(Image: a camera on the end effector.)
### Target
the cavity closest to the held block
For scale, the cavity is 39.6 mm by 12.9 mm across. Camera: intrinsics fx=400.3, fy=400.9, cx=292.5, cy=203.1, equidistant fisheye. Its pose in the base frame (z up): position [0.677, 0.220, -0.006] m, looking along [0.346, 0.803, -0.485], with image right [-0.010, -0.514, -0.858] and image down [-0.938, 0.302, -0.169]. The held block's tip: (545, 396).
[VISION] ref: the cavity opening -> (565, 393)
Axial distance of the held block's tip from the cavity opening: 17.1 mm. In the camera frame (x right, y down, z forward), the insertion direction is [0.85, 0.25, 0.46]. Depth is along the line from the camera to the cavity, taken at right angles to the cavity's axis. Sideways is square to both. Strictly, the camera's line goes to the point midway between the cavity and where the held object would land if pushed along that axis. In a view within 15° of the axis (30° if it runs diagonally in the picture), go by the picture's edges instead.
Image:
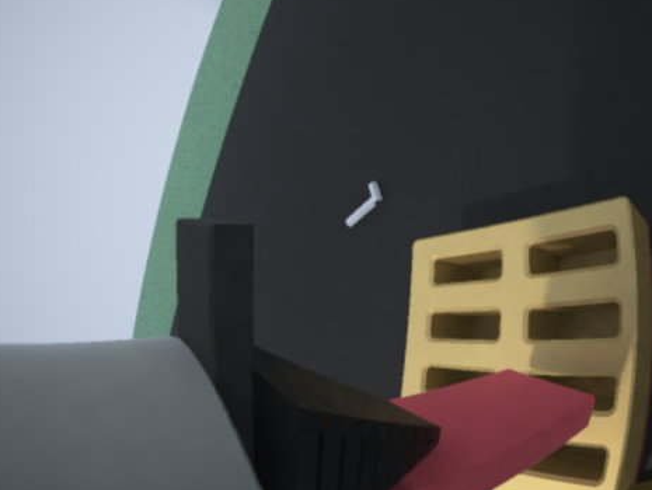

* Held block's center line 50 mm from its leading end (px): (449, 438)
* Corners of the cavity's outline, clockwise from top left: (522, 374), (615, 376), (612, 412), (519, 405)
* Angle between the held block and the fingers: 8°
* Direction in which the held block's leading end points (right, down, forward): [0.90, 0.10, 0.41]
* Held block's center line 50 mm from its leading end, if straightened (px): (466, 418)
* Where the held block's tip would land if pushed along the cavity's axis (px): (562, 391)
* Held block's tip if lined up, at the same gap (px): (548, 398)
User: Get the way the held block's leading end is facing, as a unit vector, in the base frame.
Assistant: [0.04, -0.10, -0.99]
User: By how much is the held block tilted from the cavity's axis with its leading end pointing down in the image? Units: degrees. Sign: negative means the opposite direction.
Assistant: -5
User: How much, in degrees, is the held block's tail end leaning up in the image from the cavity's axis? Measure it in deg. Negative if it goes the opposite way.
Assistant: -5
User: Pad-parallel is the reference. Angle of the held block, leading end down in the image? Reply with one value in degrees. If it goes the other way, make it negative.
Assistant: 5
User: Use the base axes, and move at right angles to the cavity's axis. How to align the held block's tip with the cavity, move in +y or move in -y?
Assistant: -y
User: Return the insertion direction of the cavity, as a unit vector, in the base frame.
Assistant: [-0.08, 0.01, -1.00]
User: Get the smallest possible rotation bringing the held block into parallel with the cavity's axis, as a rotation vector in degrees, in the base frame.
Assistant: [6, 7, 0]
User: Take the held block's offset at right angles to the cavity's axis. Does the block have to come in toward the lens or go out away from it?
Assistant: in
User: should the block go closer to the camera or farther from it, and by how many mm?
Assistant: closer to the camera, 1.0 mm
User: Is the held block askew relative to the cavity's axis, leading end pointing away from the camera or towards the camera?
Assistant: Towards
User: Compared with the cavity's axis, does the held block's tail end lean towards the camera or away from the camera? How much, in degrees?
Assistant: Away, 8°
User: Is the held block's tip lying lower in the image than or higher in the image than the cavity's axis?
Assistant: Higher
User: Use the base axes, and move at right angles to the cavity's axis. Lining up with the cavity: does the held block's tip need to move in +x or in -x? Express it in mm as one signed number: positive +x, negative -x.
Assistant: -0.8
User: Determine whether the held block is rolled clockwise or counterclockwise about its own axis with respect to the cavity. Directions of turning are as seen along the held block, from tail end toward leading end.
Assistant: Clockwise
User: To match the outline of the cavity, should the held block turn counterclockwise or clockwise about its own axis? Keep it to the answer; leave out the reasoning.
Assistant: Counterclockwise
